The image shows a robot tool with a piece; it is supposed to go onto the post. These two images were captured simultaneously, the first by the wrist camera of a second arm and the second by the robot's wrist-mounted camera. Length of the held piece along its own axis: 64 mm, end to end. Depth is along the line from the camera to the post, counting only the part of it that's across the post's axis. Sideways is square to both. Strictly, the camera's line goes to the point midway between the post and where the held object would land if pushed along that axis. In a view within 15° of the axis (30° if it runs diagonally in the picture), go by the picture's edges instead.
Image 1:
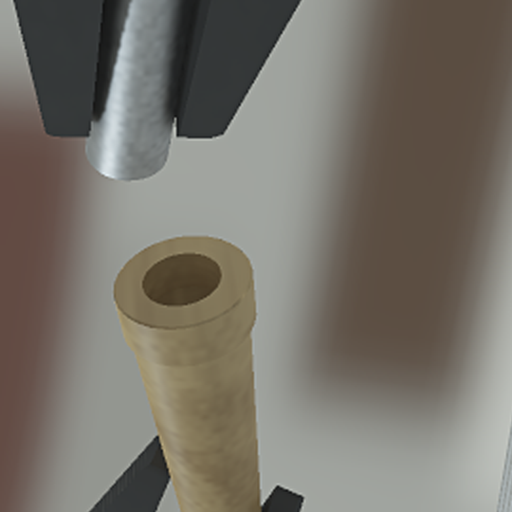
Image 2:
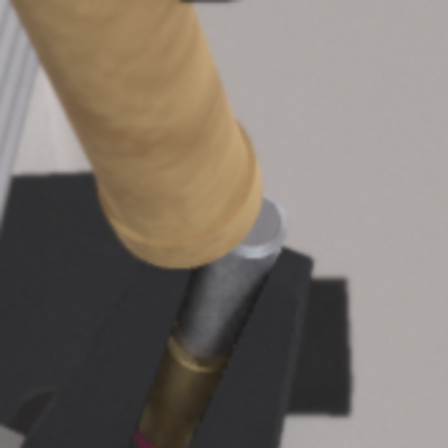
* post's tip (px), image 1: [125, 157]
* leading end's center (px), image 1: [181, 279]
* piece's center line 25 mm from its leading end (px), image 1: [200, 389]
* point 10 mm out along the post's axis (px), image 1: [119, 208]
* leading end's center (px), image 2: [185, 198]
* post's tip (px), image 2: [251, 220]
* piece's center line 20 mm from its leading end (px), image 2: [157, 131]
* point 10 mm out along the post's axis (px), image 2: [265, 187]
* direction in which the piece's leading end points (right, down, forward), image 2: [0.34, 0.26, 0.90]
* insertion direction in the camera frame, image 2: [0.03, 0.34, 0.94]
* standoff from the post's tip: 15.2 mm
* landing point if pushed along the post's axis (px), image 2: [171, 248]
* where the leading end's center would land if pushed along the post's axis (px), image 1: [198, 207]

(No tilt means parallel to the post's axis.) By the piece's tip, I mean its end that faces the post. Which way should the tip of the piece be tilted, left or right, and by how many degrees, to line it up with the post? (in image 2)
Left, 16 degrees

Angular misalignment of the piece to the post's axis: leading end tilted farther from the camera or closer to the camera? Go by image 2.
farther

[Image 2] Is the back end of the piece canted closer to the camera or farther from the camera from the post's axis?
closer

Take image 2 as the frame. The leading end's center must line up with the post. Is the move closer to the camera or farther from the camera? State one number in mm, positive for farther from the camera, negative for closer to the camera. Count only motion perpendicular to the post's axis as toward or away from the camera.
8.7

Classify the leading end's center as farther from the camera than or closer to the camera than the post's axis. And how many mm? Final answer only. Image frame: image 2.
8.7 mm closer
